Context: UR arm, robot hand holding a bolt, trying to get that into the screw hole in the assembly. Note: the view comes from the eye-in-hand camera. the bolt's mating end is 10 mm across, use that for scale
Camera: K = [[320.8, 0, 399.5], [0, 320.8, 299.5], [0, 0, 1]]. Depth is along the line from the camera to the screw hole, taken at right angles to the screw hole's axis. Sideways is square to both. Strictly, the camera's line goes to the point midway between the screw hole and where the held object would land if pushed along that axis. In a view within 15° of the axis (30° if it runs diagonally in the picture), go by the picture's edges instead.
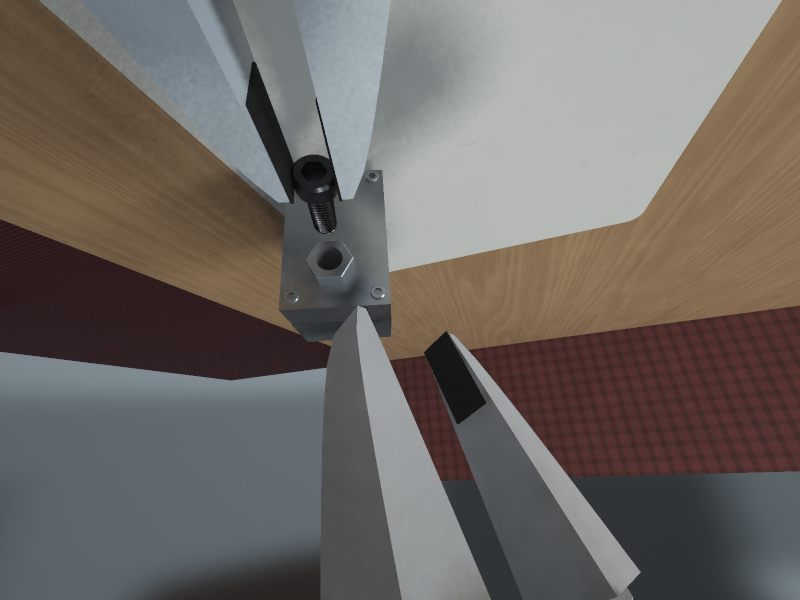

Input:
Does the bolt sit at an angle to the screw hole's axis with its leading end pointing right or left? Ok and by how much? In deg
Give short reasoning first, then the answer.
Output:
Leading end at (325, 224)
30 mm back along its center line: (315, 178)
If it were straight, that would be at (309, 174)
The difference has a component of 4.0 px right
At about 2.95 px/mm, that's 4.0 / 2.95 = 1.4 mm
Its tail end leans asin(1.4 / 30) = 3° that way, so its leading end points left
Answer: 3° left
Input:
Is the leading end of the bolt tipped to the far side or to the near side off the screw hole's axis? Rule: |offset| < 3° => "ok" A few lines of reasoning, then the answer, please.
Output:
Leading end at (325, 224)
30 mm back along its center line: (315, 178)
If it were straight, that would be at (309, 174)
The difference has a component of 5.6 px to the near side
At about 2.32 px/mm, that's 5.6 / 2.32 = 2.4 mm
Its tail end leans asin(2.4 / 30) = 5° that way, so its leading end points to the far side
Answer: Far side
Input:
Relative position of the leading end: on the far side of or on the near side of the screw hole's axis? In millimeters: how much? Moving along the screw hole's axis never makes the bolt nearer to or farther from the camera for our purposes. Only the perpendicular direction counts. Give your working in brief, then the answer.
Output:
Leading end at (325, 224), screw hole at (329, 258)
Gap along the axis ≈ 7.2 mm
Pushed straight in, it lands at (328, 233)
Its miss has a component of 23.8 px to the far side
Scale that way ≈ 1.95 px/mm
Offset = 23.8 / 1.95 = 12.2 mm
Answer: 12.2 mm to the far side
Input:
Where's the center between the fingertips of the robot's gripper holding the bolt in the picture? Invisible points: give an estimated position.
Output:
(317, 185)
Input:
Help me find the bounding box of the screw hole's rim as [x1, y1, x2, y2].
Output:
[316, 246, 342, 270]
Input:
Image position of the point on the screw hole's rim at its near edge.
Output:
(332, 269)
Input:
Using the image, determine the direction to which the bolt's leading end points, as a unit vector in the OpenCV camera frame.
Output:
[-0.10, 0.30, 0.95]
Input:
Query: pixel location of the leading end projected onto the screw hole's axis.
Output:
(326, 250)
